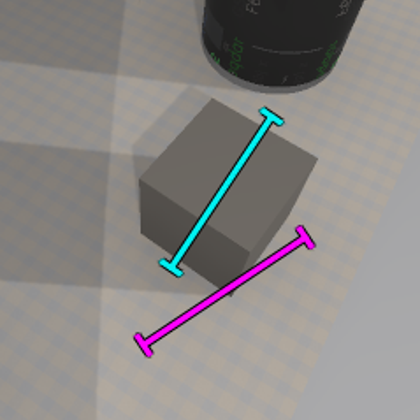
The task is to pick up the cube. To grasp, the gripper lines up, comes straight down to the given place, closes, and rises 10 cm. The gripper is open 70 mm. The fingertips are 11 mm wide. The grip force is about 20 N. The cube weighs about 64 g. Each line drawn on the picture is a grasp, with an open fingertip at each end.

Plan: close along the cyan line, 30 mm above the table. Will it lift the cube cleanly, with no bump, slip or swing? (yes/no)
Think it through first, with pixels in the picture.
Open fingertips: (171, 267) and (271, 116)
Way in: clear.
The fingers overlap it by 11 mm from their tips.
Width at the pads: 41 mm
Once gripped, the pads press on it about 5° from head-on.
Weight: about 64 g
Center of mass: (221, 199), 0 mm horizontally from the middle of where it's gripped
The pads can hold that.
Answer: yes
